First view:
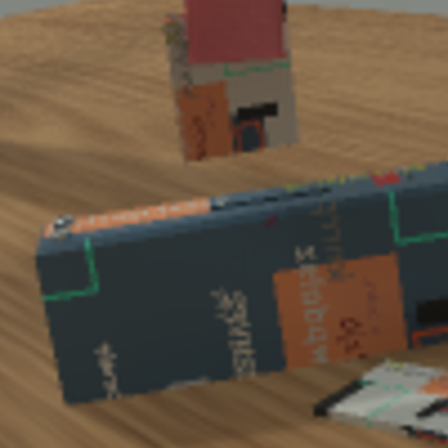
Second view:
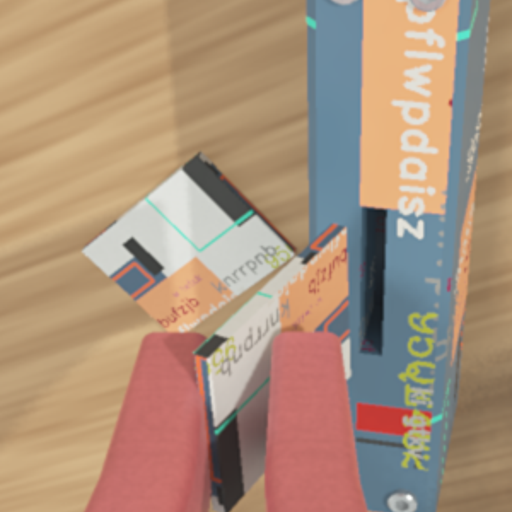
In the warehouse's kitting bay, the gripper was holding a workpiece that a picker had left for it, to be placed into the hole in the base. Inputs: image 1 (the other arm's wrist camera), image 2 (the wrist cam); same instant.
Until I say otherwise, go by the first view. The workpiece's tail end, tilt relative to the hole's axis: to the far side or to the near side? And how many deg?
Near side, 18°
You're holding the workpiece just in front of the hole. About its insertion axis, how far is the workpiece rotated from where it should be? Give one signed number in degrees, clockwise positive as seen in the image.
-2°
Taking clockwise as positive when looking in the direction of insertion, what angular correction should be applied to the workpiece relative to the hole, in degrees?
2°
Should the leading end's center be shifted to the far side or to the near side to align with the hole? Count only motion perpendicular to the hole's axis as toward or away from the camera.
Far side
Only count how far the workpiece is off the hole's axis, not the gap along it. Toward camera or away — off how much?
2 mm toward the camera.
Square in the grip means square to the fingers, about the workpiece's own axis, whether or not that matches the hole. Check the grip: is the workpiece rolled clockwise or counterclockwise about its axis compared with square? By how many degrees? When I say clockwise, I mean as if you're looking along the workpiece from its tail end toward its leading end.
Counterclockwise, 2°
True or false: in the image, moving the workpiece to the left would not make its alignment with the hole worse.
False
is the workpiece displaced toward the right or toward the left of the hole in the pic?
toward the left
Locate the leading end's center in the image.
(241, 150)
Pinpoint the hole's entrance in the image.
(270, 199)
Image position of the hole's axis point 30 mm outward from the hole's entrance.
(251, 57)
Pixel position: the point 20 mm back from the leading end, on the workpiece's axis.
(230, 64)
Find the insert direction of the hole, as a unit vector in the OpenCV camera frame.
[0.08, 0.95, 0.29]
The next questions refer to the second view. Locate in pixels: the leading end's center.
(342, 301)
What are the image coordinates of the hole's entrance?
(372, 284)
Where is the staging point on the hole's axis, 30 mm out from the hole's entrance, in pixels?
(331, 416)
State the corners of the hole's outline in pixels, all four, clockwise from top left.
(361, 206), (387, 209), (382, 355), (359, 353)
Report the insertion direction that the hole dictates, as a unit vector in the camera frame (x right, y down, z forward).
[0.19, -0.60, 0.78]
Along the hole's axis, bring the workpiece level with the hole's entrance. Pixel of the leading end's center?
(357, 255)
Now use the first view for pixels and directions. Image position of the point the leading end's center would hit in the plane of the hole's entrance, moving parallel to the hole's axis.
(249, 205)
